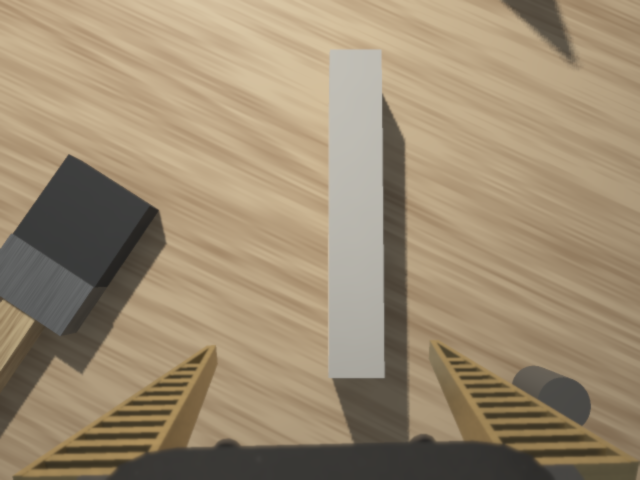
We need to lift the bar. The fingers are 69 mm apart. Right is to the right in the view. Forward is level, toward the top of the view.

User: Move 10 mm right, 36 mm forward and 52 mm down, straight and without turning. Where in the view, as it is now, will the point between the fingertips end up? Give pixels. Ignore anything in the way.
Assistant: [344, 251]

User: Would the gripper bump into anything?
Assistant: No
